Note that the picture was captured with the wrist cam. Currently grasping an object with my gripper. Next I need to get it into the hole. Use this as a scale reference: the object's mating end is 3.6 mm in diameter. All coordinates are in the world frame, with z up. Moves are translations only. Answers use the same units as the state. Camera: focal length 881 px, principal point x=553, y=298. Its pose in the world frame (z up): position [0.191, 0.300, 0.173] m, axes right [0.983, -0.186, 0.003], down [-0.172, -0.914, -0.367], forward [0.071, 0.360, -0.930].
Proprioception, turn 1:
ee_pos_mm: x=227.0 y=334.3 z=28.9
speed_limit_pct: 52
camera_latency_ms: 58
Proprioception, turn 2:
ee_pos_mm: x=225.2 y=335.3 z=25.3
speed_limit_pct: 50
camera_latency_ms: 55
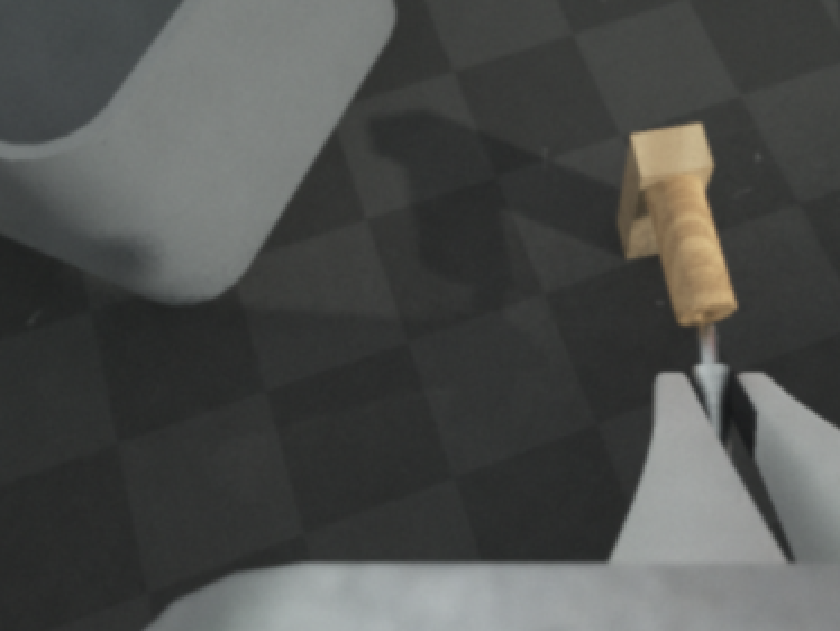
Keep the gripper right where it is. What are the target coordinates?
x=225.2 y=335.3 z=25.3
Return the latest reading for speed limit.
50%
